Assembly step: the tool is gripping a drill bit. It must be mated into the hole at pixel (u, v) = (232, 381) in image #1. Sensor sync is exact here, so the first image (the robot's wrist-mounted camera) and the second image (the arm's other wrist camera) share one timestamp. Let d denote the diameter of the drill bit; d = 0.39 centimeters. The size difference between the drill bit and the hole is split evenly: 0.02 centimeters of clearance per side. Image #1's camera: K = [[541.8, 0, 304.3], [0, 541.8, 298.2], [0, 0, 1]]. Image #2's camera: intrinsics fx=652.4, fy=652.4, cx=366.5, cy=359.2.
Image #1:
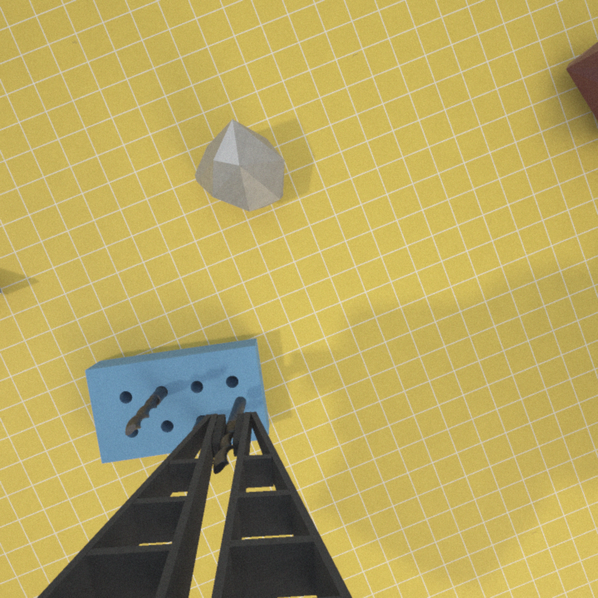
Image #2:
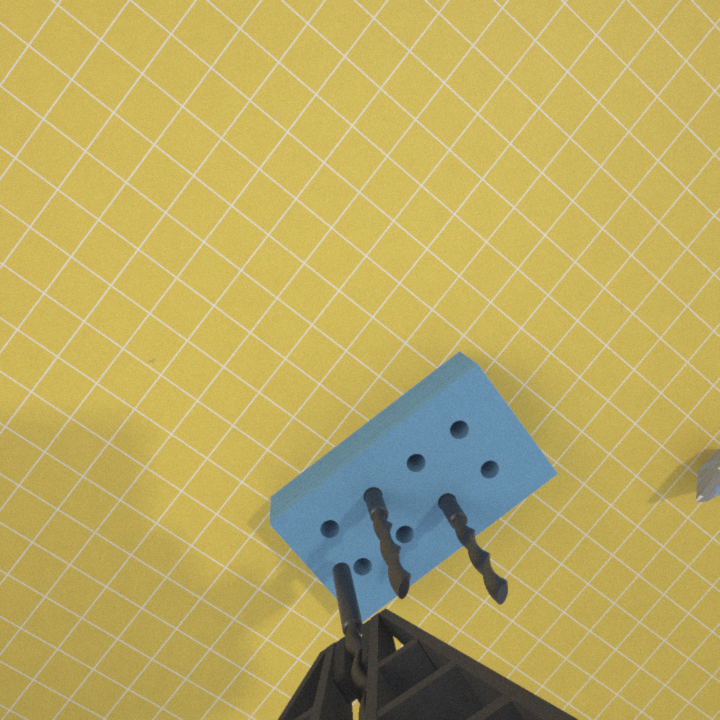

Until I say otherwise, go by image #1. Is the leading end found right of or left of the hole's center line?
Right
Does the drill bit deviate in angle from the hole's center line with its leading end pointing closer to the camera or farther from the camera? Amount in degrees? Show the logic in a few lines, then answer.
If it were straight, the drill bit would be seen about 17° from end-on
It's seen about 18° from end-on
Its rear end leans 18 - 17 = 1° farther from the camera, so its leading end points closer to the camera
Answer: 1° closer
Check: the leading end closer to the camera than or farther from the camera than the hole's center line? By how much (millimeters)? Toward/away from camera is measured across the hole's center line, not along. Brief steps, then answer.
Image #1: leading end at (240, 401), hole at (232, 381)
Image #2: leading end at (341, 569), hole at (362, 566)
Let g be the gap along the axis, d the offset away from image #1's camera, and s the offset to the right in image #1
s ≈ 4.7 mm
In image #1 it looks 5.3 mm out along the axis: 0.26 g + 0.97 d - 0.05 s = 5.3
In image #2 it looks -0.5 mm out along the axis: 0.5 g - 0.87 d = -0.5
Solving: g = 6.1 mm, d = 4.1 mm
Answer: 4.1 mm farther
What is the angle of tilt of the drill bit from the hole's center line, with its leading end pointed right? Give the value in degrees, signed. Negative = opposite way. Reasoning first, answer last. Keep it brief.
Leading end at (240, 401)
50 mm back along its center line: (220, 466)
If it were straight, that would be at (225, 460)
The difference has a component of 3.7 px left
At about 4.18 px/mm, that's 3.7 / 4.18 = 0.9 mm
Its rear end leans asin(0.9 / 50) = 1° that way, so its leading end points right
Answer: 1
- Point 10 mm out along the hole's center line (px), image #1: (229, 389)
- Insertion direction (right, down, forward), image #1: [-0.05, -0.09, 0.99]
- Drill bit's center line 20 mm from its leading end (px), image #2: (351, 621)
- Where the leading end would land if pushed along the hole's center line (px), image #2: (338, 556)
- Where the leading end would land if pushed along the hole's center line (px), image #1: (241, 396)
